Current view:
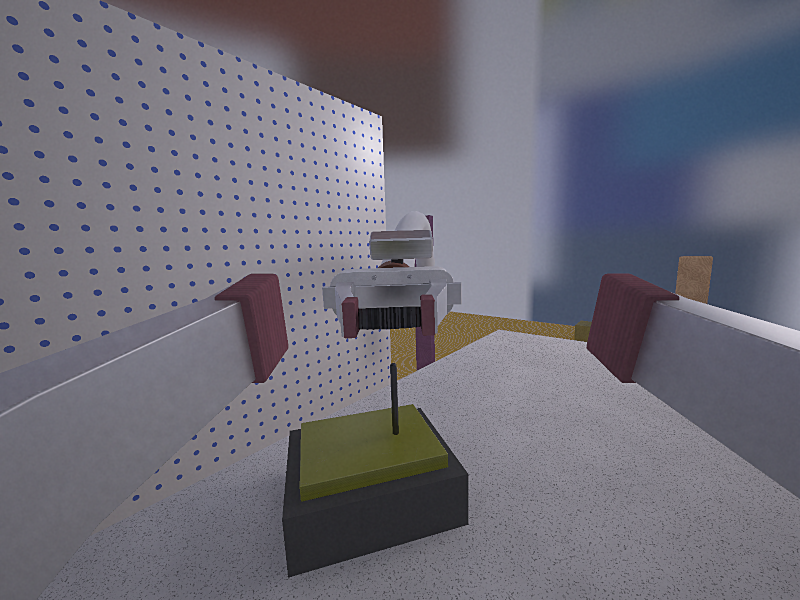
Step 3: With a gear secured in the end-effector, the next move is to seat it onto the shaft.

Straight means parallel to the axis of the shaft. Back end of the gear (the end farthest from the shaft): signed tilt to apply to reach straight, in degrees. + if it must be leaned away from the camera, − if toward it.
-11°
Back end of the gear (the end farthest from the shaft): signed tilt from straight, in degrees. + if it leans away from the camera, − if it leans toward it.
11°
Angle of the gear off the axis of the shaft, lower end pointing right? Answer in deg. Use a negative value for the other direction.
0
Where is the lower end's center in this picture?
(390, 327)
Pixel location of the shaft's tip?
(393, 363)
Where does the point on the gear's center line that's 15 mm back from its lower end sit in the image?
(389, 307)
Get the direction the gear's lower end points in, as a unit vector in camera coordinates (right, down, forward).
[0.04, 1.00, -0.02]
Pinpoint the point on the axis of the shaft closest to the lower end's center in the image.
(391, 327)
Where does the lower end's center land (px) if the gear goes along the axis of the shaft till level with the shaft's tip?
(391, 363)
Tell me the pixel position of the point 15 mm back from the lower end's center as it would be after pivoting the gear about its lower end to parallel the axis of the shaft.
(389, 308)
